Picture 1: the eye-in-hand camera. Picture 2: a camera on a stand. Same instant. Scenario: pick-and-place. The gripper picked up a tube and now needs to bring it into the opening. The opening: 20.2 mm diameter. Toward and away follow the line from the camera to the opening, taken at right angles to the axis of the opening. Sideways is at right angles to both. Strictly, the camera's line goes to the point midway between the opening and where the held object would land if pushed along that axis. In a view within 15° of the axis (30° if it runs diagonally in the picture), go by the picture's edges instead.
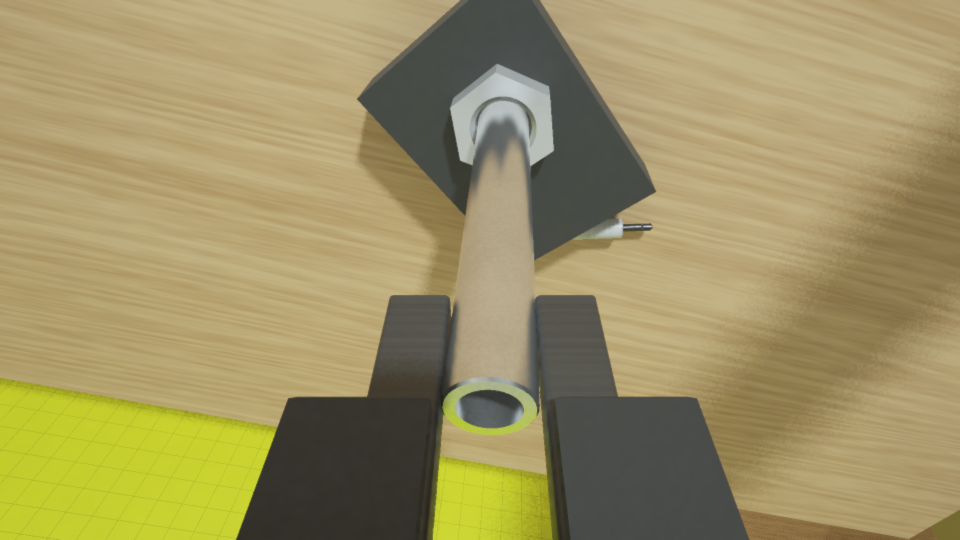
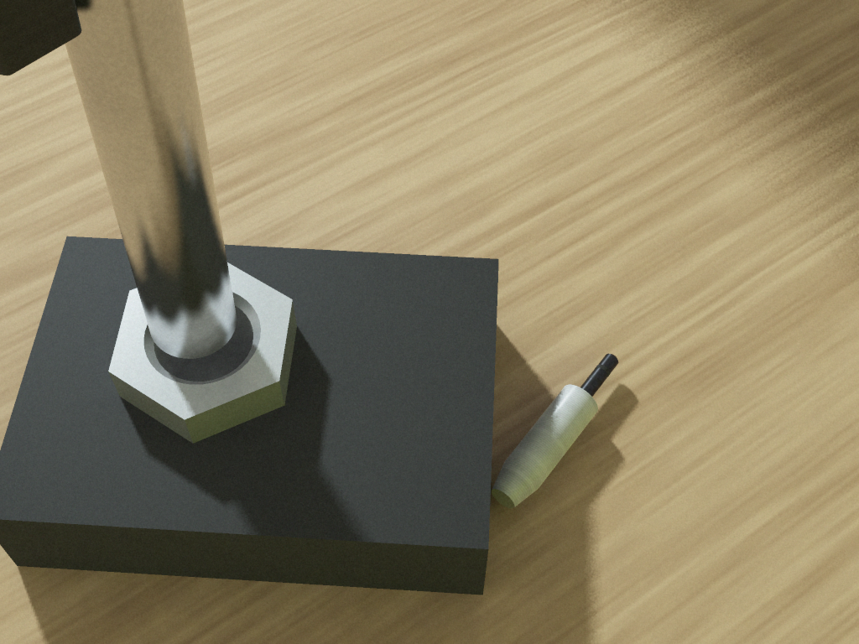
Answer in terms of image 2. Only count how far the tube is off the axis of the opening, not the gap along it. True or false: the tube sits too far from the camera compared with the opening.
True
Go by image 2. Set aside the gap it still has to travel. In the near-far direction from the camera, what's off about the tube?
It's too far from the camera.
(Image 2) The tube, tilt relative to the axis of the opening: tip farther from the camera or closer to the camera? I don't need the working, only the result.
Farther
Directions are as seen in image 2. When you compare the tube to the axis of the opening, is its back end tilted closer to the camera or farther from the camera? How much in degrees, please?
Closer, 2 deg
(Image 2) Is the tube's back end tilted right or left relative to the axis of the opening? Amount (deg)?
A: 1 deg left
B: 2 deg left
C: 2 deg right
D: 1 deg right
C
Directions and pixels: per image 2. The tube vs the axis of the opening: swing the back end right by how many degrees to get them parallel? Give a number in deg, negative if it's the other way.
-2
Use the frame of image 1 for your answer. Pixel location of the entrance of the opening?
[503, 129]
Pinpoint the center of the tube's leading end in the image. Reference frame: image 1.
[503, 125]
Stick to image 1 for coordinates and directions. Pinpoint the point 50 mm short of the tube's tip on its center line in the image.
[499, 207]
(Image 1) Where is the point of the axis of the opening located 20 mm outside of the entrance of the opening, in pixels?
[500, 154]
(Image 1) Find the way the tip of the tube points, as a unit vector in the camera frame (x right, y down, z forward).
[0.04, -0.65, 0.76]
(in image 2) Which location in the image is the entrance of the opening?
[202, 334]
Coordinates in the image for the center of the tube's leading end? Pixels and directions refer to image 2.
[193, 321]
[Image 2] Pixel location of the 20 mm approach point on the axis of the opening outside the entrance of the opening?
[185, 276]
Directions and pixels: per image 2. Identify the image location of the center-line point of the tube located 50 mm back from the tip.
[155, 157]
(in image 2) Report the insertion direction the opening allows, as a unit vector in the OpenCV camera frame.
[0.00, 0.56, 0.83]
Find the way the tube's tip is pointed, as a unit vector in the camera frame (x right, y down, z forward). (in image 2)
[-0.05, 0.54, 0.84]
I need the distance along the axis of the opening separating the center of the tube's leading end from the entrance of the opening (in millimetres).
2.2 mm
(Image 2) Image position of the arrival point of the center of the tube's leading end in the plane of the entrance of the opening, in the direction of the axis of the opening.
[194, 327]
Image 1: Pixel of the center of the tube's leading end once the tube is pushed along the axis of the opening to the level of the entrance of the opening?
[503, 123]
